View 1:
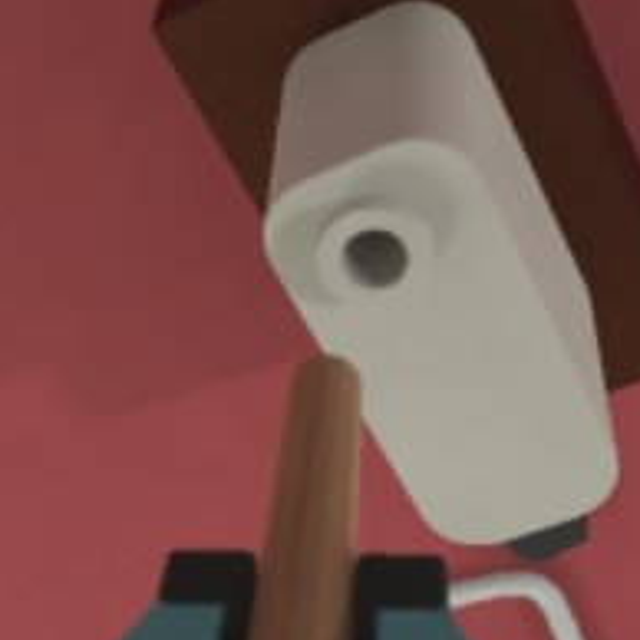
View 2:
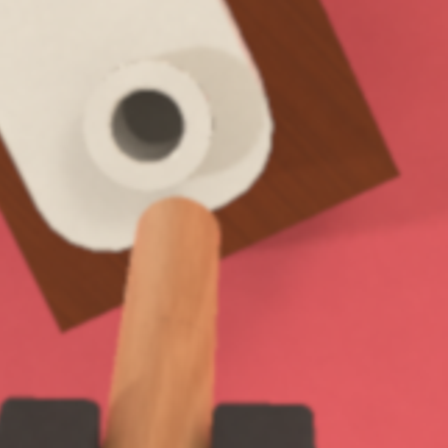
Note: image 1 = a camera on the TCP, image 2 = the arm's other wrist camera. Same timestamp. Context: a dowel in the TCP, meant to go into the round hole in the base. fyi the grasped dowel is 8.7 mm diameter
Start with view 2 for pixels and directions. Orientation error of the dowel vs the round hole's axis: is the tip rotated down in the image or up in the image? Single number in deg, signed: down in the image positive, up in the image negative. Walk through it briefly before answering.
Tip at [177, 235]
30 mm back along its center line: [164, 367]
If it were straight, that would be at [166, 287]
The difference has a component of 81.8 px down in the image
At about 11.27 px/mm, that's 81.8 / 11.27 = 7.3 mm
Its back end leans asin(7.3 / 30) = 14° that way, so its tip points up in the image
So: -14
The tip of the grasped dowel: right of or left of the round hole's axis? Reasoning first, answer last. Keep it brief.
Tip at [177, 235], round hole at [147, 126]
Gap along the axis ≈ 40.8 mm
Pushed straight in, it lands at [187, 186]
Its miss has a component of 40.4 px right
Scale that way ≈ 7.93 px/mm
Offset = 40.4 / 7.93 = 5.1 mm
So: Right
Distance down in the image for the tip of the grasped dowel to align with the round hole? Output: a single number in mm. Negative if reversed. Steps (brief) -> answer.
Tip at [177, 235], round hole at [147, 126]
Gap along the axis ≈ 40.8 mm
Pushed straight in, it lands at [187, 186]
Its miss has a component of 60.4 px down in the image
Scale that way ≈ 7.94 px/mm
Offset = 60.4 / 7.94 = 7.6 mm
So: -7.6
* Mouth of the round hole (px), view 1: [374, 260]
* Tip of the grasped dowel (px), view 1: [325, 389]
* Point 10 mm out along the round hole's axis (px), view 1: [373, 299]
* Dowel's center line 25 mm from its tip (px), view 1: [315, 482]
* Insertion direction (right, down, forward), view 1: [0.05, -0.64, 0.76]
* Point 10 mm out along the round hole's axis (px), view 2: [143, 133]
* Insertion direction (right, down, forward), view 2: [0.04, -0.21, 0.98]
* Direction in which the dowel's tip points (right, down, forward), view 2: [0.05, -0.44, 0.90]
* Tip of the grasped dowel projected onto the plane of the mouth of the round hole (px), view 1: [337, 211]
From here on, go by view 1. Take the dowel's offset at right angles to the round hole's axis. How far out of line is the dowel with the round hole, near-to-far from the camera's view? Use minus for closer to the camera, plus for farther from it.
-7.4 mm
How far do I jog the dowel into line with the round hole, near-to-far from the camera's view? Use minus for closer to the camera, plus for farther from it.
+7.4 mm
